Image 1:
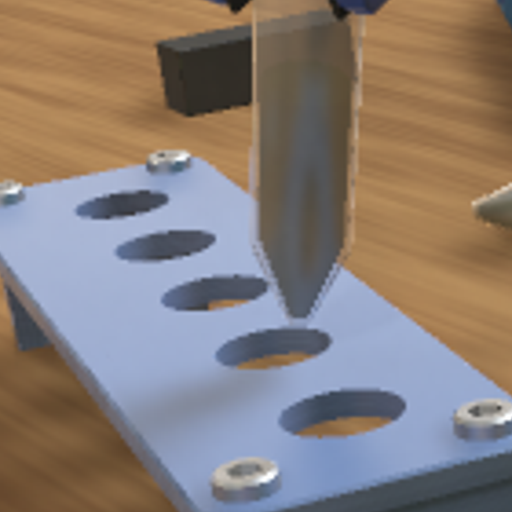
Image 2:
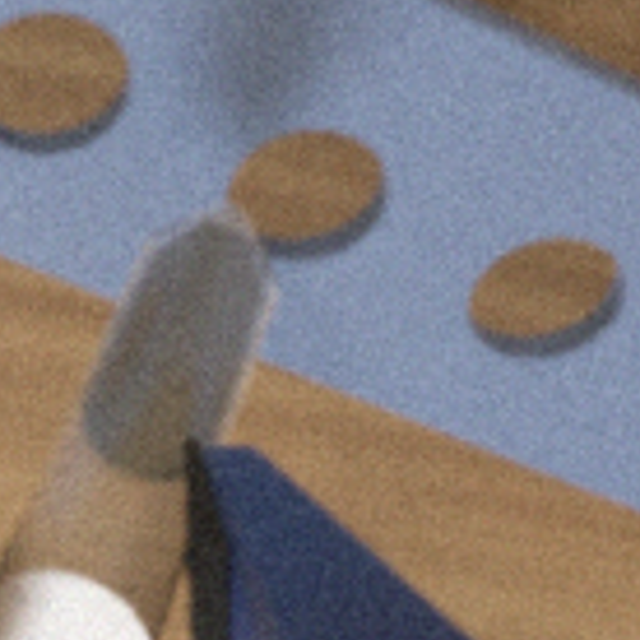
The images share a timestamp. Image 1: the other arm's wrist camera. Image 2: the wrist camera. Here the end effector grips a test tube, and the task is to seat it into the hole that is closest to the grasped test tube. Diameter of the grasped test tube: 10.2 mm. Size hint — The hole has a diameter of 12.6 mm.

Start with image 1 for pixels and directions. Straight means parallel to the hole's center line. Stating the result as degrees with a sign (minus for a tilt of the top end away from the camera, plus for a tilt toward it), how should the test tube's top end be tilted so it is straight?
-17°
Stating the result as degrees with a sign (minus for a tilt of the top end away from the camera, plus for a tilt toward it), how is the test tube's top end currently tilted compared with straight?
+17°
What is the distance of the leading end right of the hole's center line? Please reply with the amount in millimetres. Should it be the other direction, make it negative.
+3.1
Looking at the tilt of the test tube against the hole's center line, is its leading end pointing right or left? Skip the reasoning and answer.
Left
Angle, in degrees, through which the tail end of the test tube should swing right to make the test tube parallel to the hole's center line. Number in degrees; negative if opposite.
-9
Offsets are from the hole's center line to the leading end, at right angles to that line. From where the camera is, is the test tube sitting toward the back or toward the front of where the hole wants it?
front
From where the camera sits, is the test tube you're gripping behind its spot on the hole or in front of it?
In front
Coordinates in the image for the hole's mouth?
[273, 347]
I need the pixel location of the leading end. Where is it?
[298, 319]
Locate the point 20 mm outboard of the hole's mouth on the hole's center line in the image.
[242, 163]
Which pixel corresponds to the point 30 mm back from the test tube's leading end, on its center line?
[307, 53]
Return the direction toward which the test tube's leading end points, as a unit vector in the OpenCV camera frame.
[-0.13, 0.71, 0.69]
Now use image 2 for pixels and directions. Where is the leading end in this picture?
[231, 217]
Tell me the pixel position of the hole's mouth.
[307, 197]
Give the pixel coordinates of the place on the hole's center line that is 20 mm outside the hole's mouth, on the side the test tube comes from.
[350, 367]
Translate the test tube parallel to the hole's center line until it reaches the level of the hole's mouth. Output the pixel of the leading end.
[223, 179]
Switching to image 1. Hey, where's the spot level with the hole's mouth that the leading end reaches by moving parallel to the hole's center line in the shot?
[305, 362]
